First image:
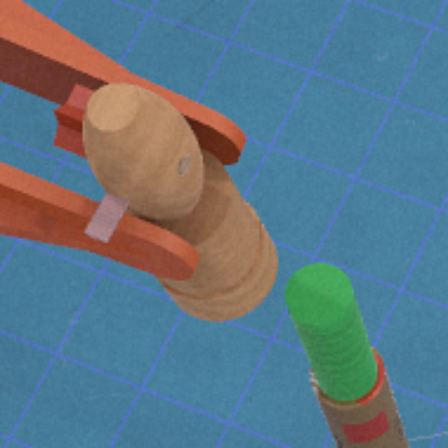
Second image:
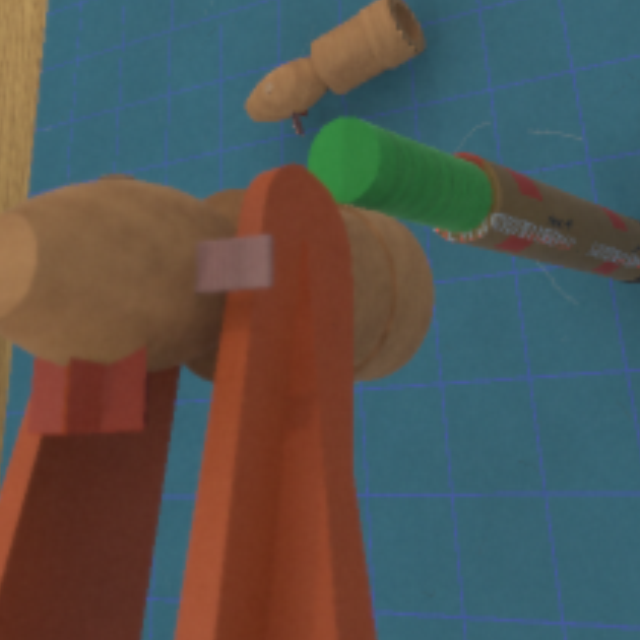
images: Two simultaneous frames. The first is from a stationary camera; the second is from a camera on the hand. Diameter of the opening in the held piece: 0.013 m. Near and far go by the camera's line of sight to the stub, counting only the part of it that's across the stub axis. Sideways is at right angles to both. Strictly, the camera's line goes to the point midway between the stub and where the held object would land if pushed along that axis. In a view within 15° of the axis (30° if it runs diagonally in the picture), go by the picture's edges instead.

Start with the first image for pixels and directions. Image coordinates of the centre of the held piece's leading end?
x=221, y=268

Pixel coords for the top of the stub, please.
x=318, y=293

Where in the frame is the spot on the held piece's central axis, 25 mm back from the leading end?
x=182, y=210

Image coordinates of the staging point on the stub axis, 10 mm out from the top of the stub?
x=309, y=269

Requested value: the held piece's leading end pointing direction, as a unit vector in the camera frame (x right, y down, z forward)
[0.10, 0.30, 0.95]

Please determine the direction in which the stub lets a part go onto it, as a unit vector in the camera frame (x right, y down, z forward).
[0.04, 0.35, 0.94]

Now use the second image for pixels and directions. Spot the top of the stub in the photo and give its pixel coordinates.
x=343, y=159

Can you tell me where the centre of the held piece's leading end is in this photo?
x=362, y=292

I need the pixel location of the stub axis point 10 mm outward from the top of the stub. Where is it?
x=303, y=146

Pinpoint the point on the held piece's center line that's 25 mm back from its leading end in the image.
x=257, y=284

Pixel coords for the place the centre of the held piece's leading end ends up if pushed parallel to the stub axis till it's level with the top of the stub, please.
x=365, y=293

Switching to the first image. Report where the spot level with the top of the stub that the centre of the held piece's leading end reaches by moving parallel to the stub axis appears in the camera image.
x=222, y=270

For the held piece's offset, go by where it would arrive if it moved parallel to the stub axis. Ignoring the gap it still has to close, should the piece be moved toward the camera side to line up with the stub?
Yes

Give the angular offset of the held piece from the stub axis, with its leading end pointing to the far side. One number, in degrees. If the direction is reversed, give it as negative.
+1

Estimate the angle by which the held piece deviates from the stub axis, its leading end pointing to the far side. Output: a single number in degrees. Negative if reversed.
+1

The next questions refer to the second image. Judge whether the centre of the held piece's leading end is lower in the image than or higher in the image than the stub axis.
Lower

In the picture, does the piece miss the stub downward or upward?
It misses downward in the picture.
